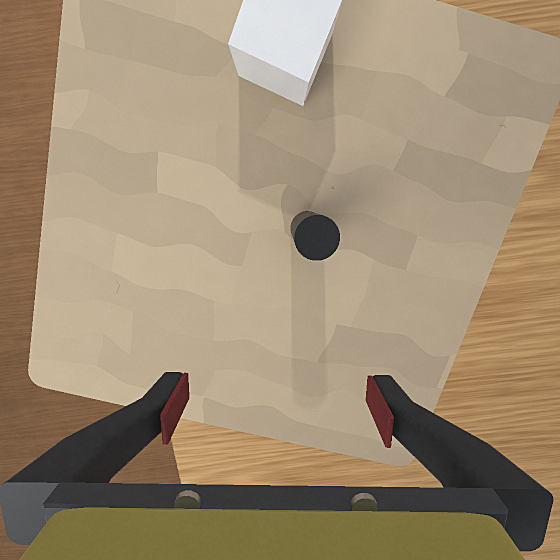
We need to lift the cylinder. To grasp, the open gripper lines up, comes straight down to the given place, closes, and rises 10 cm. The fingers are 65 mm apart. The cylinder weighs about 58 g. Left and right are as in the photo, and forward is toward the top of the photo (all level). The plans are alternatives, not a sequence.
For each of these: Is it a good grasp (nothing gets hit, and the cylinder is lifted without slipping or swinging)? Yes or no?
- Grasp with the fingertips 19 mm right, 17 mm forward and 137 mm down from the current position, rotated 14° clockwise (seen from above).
No
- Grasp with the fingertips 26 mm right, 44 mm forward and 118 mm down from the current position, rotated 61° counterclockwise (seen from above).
Yes
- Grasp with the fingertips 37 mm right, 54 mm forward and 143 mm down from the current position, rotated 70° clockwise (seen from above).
No
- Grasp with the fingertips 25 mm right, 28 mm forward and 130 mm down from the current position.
No
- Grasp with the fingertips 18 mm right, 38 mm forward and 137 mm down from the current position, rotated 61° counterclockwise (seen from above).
Yes
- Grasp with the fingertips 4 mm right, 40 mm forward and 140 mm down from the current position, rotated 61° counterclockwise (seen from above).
No
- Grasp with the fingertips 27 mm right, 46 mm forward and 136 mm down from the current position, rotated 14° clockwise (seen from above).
Yes
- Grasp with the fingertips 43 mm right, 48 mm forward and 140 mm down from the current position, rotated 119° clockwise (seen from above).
No
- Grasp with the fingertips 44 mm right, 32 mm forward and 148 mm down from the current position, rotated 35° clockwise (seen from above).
No
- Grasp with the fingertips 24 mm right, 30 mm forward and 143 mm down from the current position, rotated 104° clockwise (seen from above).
Yes
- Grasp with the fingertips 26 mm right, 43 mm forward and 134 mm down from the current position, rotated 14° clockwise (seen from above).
Yes
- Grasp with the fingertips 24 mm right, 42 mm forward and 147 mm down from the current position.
Yes
